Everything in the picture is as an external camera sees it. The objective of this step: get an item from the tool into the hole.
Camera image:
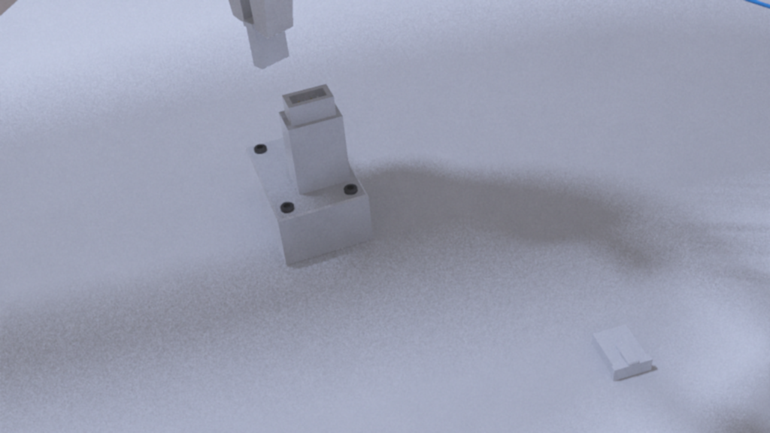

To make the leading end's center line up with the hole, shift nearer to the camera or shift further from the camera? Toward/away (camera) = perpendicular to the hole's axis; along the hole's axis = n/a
nearer

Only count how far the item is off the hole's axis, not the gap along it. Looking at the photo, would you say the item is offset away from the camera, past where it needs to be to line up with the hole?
Yes

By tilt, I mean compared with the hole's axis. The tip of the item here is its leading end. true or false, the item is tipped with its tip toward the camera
true

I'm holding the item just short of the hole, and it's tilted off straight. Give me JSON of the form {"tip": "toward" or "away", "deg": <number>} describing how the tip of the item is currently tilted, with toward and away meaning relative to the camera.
{"tip": "toward", "deg": 4.3}

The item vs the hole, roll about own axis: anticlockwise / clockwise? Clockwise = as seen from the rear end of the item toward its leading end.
anticlockwise

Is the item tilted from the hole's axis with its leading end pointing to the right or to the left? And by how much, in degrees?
right, 0.9 deg
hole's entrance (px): (307, 95)
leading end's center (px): (271, 61)
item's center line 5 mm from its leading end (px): (269, 49)
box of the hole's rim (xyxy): [288, 87, 327, 104]
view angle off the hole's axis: 57.6 deg
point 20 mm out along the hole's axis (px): (300, 50)
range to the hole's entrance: 36.7 cm
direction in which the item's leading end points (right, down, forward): [0.10, 0.80, 0.59]
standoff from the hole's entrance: 15.7 mm
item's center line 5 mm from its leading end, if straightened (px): (269, 49)
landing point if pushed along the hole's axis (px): (278, 96)
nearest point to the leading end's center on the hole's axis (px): (302, 60)
